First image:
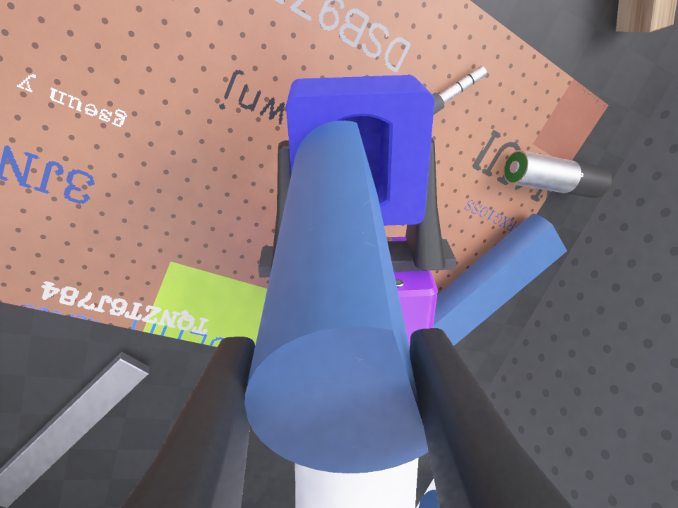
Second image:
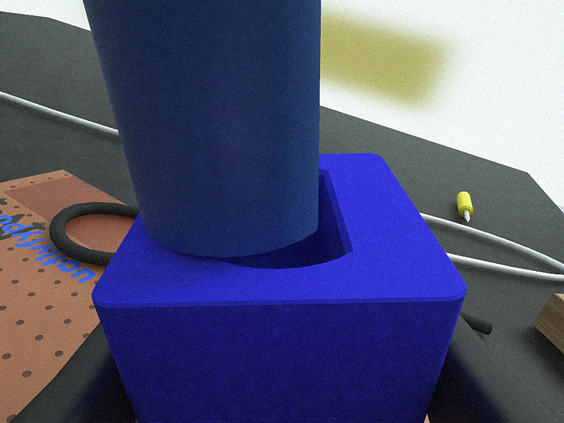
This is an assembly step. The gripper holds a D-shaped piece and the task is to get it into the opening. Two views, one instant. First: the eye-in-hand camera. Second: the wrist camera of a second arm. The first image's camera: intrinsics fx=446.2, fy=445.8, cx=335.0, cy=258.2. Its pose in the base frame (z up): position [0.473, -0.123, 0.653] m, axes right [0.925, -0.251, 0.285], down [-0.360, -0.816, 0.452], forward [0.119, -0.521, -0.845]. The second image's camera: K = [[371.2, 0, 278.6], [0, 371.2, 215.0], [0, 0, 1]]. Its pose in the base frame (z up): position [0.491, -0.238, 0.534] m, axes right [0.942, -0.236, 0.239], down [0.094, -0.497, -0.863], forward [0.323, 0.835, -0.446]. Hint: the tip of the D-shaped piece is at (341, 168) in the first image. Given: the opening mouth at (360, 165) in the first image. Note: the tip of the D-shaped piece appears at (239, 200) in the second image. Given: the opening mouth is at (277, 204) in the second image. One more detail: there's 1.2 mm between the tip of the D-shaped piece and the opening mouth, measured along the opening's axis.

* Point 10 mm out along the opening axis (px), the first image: (362, 176)
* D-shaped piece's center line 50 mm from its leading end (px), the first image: (344, 236)
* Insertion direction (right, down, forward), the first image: [-0.03, -0.53, 0.85]
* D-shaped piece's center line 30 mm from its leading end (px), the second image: (218, 10)
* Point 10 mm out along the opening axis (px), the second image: (276, 153)
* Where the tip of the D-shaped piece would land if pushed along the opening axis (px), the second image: (240, 206)
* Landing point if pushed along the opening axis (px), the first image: (341, 167)
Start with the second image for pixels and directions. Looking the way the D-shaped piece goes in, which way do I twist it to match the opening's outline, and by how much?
Clockwise, 16°
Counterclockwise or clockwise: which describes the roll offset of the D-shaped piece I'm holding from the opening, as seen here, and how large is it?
Counterclockwise, 16°.
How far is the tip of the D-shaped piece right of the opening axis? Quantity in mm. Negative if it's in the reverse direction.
-6.8
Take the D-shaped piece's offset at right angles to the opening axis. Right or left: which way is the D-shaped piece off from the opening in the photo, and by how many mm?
Left, 6.8 mm
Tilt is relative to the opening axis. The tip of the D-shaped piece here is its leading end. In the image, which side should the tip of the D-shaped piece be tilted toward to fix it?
Left
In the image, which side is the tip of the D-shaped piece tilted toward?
Right
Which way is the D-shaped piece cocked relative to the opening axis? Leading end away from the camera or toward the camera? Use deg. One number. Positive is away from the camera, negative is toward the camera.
0
